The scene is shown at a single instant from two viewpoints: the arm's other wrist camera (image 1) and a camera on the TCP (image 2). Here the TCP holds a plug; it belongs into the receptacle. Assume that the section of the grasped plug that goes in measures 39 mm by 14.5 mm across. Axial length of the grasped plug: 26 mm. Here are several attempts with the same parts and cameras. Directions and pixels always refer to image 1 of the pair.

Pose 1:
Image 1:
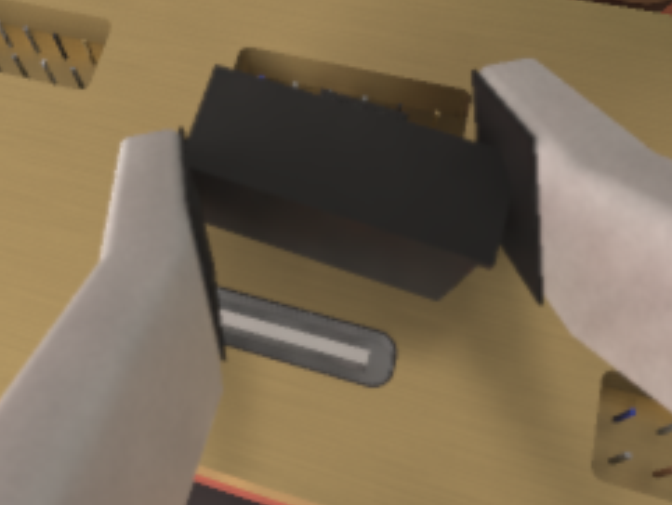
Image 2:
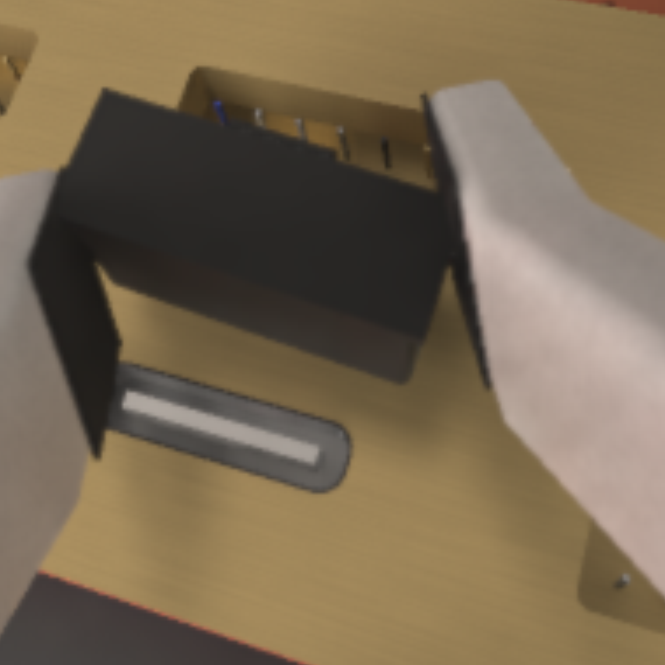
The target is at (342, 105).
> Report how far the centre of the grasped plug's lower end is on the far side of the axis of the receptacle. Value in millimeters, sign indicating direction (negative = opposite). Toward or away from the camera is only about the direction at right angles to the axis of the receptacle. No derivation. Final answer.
-21

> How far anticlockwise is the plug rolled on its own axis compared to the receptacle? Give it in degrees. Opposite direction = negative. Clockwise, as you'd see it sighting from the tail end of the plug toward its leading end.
-2.8

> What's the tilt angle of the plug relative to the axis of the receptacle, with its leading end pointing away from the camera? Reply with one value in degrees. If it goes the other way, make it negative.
2.9
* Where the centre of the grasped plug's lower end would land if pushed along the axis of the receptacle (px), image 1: (326, 226)

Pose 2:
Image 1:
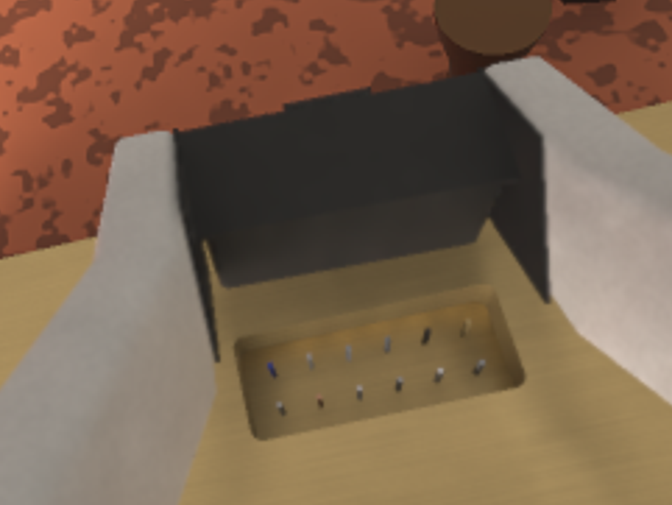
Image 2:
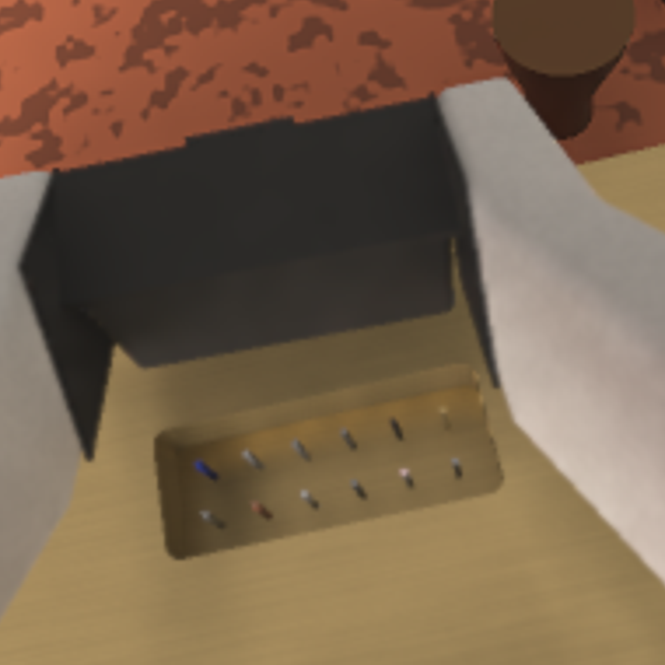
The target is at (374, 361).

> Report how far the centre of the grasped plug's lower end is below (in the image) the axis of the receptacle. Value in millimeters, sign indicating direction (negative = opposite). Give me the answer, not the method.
-20

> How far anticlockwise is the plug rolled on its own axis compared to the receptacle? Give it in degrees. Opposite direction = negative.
-1.7

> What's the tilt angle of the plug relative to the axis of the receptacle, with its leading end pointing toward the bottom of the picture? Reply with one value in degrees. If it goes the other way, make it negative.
0.3
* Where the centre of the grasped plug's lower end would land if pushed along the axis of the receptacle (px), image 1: (338, 230)

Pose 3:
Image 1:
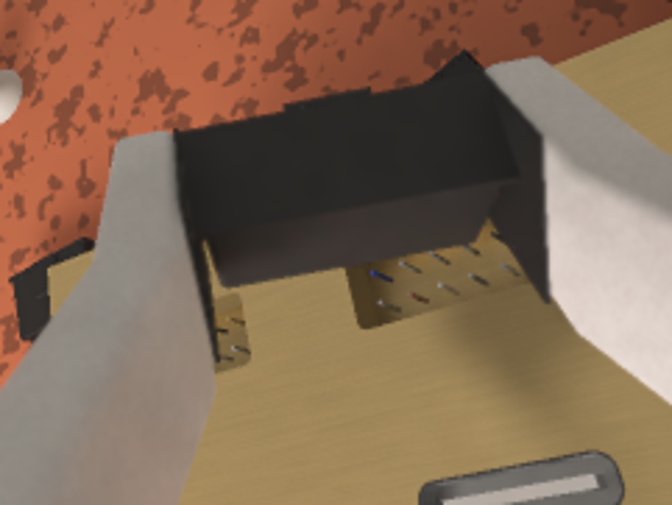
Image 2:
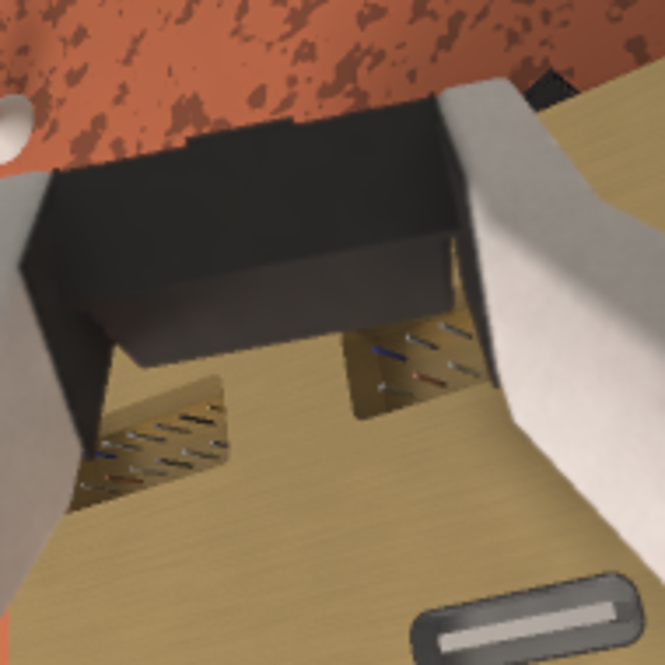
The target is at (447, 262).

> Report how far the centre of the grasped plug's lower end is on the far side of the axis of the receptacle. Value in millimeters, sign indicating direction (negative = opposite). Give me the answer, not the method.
2

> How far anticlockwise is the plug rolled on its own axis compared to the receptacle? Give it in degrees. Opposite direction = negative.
0.5

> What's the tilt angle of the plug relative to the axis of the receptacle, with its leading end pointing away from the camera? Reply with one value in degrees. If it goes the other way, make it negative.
22.0
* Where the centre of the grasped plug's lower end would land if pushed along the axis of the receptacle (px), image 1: (433, 268)

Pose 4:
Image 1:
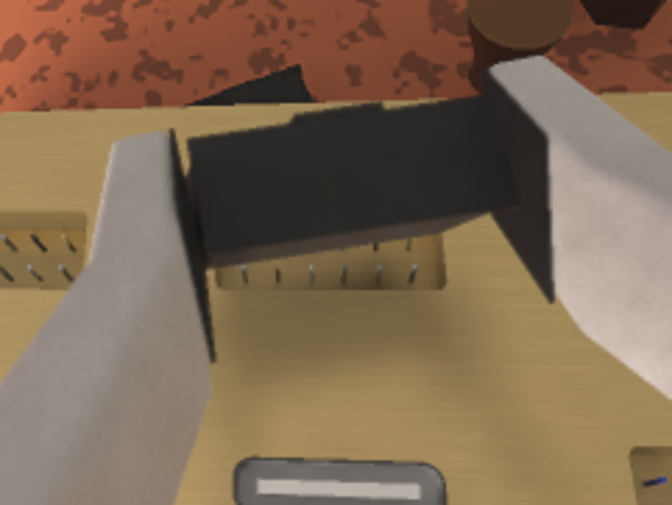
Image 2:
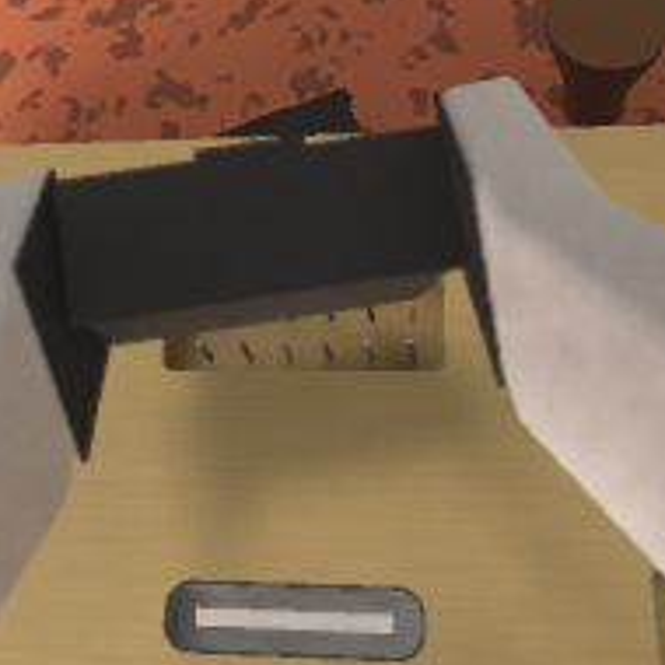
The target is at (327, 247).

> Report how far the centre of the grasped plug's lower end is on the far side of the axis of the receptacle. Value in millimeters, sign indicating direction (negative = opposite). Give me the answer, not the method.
-1

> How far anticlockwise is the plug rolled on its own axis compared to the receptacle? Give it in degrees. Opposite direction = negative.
10.7

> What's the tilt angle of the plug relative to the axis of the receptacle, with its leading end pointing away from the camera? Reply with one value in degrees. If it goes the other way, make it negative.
10.4
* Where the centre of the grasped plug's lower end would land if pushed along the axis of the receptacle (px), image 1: (314, 250)
